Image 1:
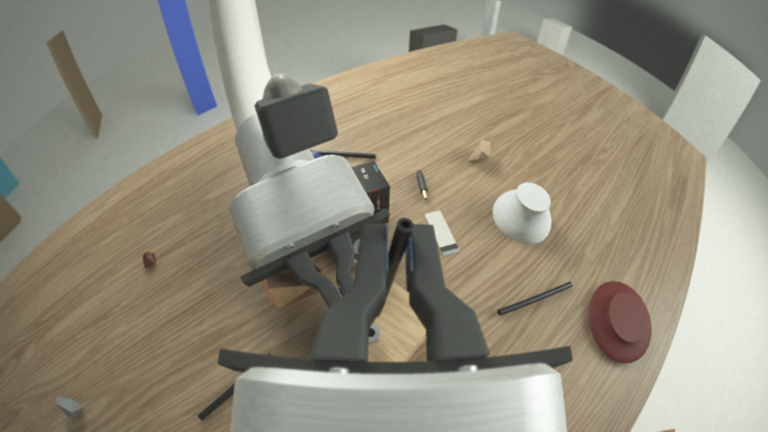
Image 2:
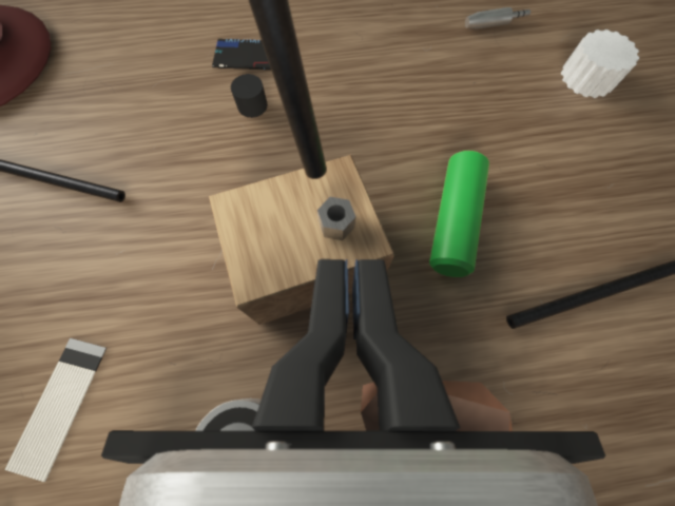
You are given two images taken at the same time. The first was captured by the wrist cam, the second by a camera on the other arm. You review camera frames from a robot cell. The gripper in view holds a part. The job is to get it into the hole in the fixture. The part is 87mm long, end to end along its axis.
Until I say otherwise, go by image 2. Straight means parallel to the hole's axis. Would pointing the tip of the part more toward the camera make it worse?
Yes
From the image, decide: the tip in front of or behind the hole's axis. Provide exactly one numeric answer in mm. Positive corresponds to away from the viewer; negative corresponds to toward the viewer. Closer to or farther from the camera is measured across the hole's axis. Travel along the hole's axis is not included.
-1.2
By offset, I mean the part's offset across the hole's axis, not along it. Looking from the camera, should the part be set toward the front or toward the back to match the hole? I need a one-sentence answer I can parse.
It should be set toward the back.
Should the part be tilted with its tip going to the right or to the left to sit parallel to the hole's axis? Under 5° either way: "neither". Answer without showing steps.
Left
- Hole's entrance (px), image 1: x=370, y=332
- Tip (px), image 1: x=376, y=312
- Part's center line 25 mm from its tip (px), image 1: x=381, y=295
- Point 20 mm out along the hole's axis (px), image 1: x=369, y=323
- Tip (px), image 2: x=315, y=169
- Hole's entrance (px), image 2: x=336, y=213
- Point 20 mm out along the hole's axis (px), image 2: x=336, y=182
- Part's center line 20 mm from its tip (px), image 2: x=300, y=115
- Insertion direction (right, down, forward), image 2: [0.00, 0.35, 0.94]
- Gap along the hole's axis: 29.0 mm
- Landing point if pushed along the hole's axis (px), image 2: x=320, y=217
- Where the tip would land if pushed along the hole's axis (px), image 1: x=376, y=326
